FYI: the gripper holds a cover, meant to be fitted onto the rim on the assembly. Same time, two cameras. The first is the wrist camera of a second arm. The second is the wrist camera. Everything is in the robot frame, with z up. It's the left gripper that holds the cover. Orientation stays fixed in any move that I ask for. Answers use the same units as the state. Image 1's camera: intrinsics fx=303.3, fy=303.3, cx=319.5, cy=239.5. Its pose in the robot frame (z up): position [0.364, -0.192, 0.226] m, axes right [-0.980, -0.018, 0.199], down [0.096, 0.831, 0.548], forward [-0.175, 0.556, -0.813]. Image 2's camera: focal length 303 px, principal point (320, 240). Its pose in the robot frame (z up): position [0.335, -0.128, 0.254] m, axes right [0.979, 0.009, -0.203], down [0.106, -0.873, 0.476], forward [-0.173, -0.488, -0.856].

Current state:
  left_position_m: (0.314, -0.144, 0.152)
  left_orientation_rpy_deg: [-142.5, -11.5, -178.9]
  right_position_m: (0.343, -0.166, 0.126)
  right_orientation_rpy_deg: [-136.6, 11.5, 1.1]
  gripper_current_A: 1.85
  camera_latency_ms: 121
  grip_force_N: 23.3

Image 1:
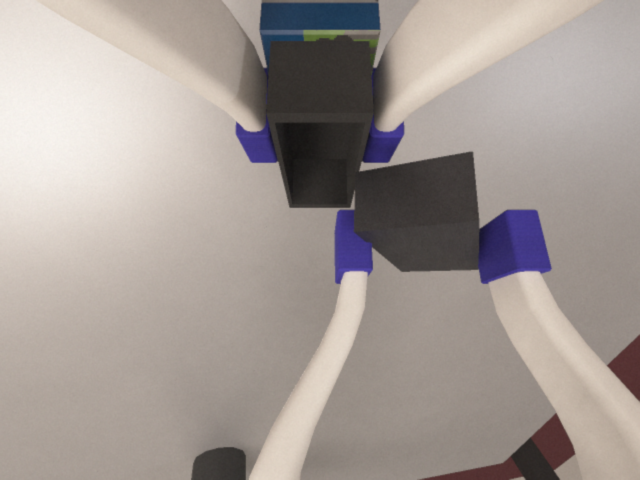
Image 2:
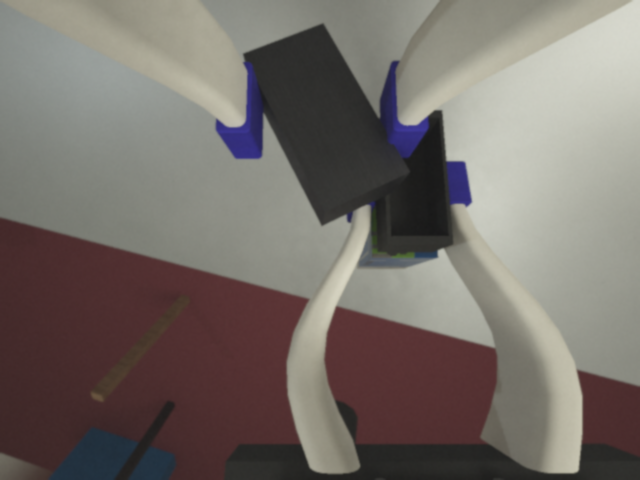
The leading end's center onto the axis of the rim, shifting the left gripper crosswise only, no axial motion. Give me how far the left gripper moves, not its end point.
(0.034, -0.008, 0.000)
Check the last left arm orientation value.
[-142.5, -11.5, -178.9]
